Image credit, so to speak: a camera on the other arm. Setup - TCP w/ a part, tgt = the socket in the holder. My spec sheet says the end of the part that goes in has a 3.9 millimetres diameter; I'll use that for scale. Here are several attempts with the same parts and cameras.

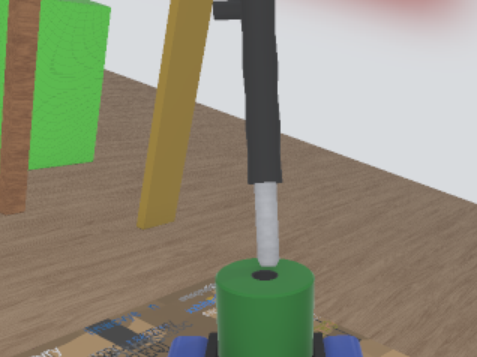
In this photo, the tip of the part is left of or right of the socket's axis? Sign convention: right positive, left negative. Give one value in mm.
0.7

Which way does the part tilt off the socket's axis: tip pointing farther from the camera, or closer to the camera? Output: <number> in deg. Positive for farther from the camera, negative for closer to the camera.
-19

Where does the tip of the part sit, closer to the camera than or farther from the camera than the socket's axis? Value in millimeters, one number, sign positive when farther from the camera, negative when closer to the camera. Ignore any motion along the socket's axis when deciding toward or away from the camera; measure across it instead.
2.7

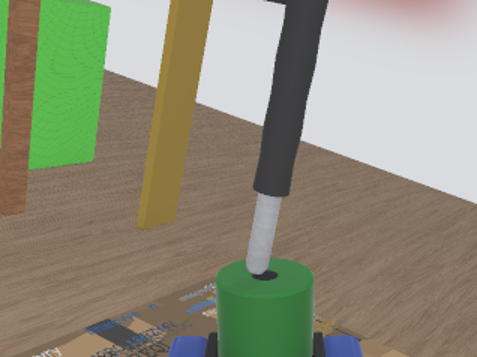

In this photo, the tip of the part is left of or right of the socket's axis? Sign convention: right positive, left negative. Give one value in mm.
-1.6

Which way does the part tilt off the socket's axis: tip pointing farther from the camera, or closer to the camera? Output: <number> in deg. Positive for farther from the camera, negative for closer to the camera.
2

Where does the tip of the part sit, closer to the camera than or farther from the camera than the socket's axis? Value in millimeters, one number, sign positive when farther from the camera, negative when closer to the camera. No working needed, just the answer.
-2.0

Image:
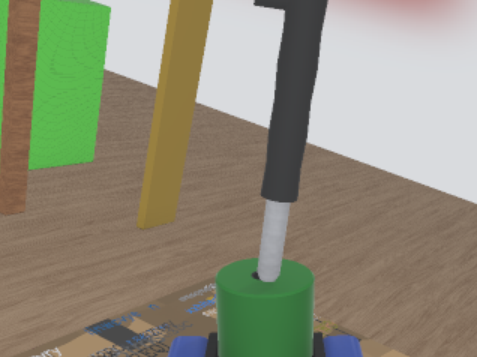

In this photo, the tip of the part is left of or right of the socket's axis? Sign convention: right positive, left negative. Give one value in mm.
0.5

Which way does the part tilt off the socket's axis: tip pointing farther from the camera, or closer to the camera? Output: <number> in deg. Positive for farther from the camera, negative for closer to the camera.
-1

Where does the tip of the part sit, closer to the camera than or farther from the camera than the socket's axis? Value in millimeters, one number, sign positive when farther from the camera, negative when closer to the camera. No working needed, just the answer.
-3.6

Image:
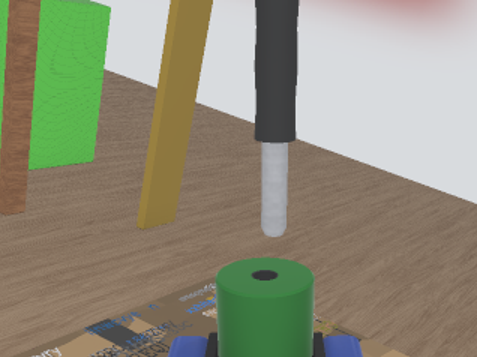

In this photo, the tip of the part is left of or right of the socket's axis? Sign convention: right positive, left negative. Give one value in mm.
1.5

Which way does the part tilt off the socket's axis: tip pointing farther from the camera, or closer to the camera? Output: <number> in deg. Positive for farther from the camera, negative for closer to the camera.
-2

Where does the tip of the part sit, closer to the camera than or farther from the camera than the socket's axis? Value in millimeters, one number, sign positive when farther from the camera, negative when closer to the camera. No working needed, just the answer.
-10.6
